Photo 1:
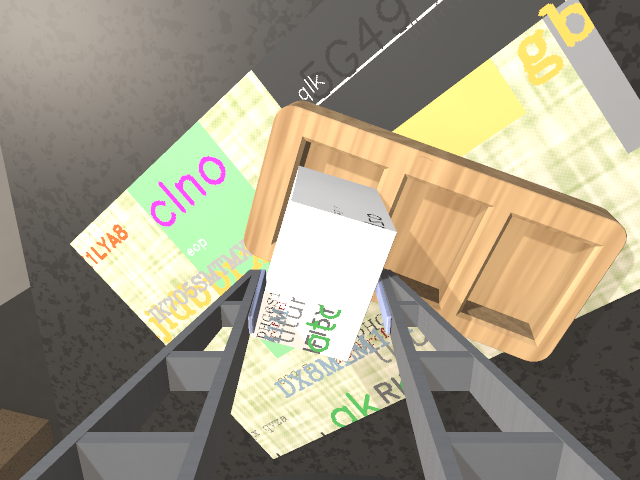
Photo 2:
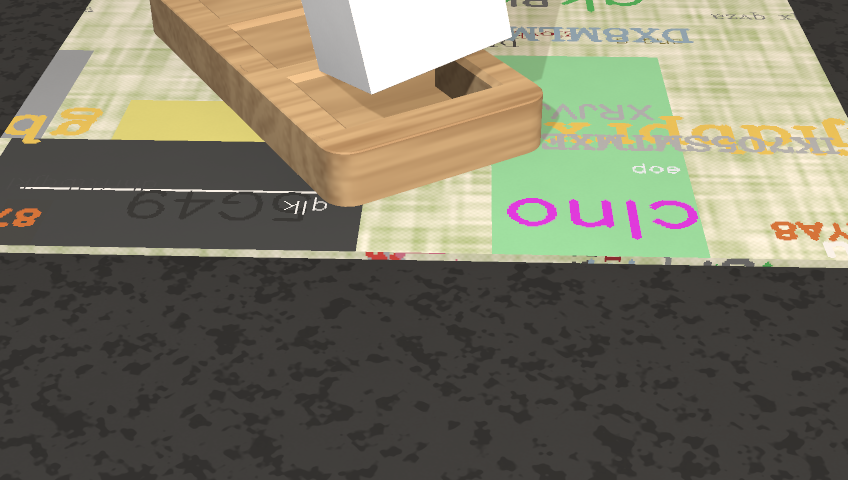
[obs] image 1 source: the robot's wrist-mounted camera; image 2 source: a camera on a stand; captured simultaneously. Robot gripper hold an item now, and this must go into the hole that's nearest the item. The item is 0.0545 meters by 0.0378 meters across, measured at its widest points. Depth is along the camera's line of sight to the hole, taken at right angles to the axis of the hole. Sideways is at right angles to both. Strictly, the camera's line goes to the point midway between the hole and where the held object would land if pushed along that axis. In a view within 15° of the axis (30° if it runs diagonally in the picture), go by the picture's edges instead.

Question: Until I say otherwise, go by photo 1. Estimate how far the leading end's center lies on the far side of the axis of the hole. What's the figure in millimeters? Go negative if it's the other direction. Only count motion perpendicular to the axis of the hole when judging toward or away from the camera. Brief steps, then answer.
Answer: Photo 1: leading end at x=320, y=230, hole at x=326, y=208
Photo 2: leading end at x=414, y=54, hole at x=394, y=80
Let g be the gap along the axis, d the offset away from photo 1's camera, and s the offset to the right in photo 1
s ≈ 3.0 mm
In photo 1 it looks 10.3 mm out along the axis: 0.38 g + 0.92 d - 0.02 s = 10.3
In photo 2 it looks 8.6 mm out along the axis: 0.9 g + 0.14 d + 0.42 s = 8.6
Solving: g = 6.8 mm, d = 8.4 mm
=> 8.4

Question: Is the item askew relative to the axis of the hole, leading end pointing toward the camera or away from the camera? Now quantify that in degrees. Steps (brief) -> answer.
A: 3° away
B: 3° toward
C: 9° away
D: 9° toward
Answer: Leading end at x=320, y=230
50 mm back along its center line: x=321, y=272
If it were straight, that would be at x=293, y=278
The difference has a component of 17.3 px toward the camera
At about 2.24 px/mm, that's 17.3 / 2.24 = 7.7 mm
Its rear end leans asin(7.7 / 50) = 9° that way, so its leading end points away from the camera
=> C

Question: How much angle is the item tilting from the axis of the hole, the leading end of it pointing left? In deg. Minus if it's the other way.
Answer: 9

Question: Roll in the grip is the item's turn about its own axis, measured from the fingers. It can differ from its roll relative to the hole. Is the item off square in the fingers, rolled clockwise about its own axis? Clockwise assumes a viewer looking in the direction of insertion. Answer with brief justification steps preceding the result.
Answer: Across its leading end, its midline runs from x=283, y=219 to x=358, y=241
Square in the fingers, that would run from x=281, y=230 to x=360, y=230
So it's rolled about 17° clockwise
=> yes

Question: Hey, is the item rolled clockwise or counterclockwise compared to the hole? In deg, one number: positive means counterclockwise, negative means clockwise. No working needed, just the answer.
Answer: 1
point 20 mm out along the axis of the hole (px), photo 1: x=317, y=223
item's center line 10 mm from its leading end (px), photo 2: x=408, y=26
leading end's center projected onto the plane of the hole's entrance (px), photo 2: x=414, y=73
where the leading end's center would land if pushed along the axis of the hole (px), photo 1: x=323, y=225

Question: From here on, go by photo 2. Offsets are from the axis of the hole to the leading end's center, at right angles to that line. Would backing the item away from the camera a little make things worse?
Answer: Yes

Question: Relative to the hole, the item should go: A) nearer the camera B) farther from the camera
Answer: A
